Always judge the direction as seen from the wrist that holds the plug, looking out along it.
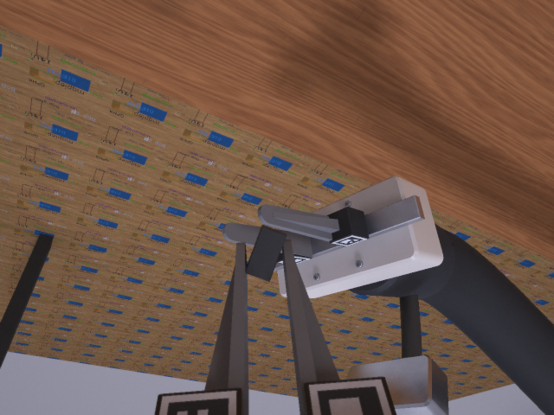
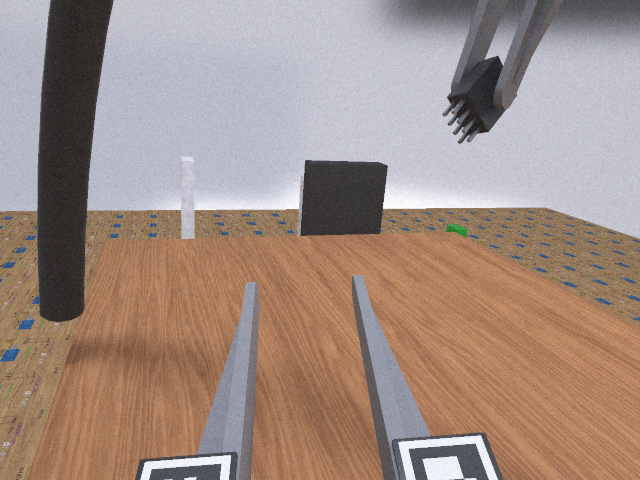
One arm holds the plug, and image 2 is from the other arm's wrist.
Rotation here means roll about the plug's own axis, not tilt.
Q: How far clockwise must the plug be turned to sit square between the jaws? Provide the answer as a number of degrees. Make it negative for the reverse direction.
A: -24

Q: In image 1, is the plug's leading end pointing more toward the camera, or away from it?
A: Away
